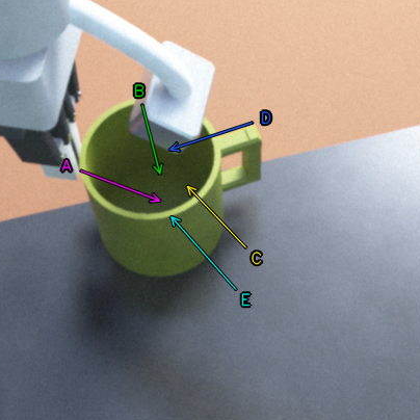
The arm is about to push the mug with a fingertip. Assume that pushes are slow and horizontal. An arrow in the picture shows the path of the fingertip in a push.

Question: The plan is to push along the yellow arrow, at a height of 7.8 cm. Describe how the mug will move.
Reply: It slides along with almost no turn.
